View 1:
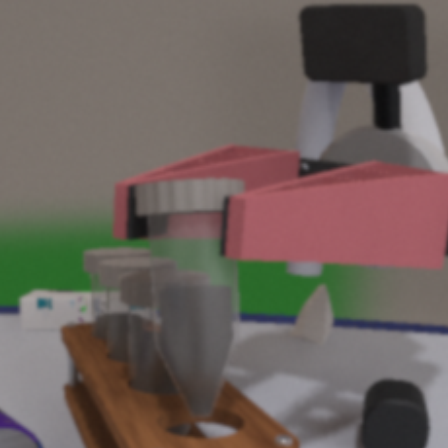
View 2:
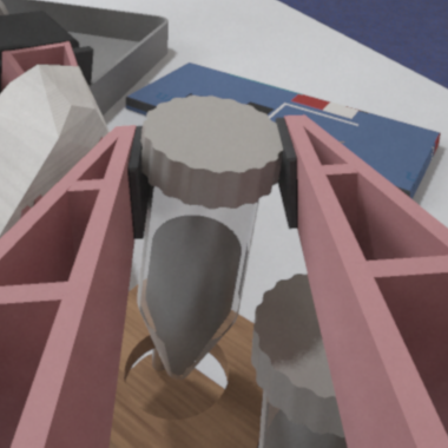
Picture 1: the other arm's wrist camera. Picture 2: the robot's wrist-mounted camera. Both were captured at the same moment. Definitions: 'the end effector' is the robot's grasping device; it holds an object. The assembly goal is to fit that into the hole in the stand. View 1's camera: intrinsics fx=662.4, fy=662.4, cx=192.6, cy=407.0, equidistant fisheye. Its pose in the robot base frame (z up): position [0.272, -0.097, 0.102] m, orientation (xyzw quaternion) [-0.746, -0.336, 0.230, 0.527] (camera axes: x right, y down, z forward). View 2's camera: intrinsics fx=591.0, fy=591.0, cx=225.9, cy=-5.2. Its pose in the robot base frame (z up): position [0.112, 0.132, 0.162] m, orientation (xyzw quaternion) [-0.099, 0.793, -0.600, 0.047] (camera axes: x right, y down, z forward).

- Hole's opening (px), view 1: (200,421)
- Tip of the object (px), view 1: (201,415)
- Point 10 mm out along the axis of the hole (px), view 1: (201,388)
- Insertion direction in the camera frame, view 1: [-0.01, 0.94, 0.34]
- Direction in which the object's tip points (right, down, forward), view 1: [0.05, 0.96, 0.26]
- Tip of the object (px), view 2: (178,368)
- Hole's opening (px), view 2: (176,369)
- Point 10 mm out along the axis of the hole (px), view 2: (177,336)
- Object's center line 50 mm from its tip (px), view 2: (204,192)
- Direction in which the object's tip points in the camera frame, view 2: [-0.14, 0.94, 0.30]
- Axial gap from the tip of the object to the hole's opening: 1.5 mm
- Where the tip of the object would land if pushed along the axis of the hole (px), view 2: (178,372)
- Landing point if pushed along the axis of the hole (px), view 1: (201,420)
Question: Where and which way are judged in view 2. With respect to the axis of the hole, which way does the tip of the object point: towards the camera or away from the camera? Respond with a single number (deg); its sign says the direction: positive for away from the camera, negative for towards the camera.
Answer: 2
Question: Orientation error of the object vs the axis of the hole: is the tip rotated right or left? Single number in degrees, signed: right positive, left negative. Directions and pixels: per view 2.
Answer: -5
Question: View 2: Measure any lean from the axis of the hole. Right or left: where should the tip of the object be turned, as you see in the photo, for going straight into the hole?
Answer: right
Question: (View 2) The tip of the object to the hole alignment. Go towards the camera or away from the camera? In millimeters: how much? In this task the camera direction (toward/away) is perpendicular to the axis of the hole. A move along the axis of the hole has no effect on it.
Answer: Away, 0.9 mm
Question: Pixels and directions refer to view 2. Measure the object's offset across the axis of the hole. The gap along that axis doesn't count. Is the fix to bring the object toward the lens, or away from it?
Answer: Away from the lens, 0.9 mm.
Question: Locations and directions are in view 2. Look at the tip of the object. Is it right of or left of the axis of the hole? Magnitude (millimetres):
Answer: Right, 0.4 mm
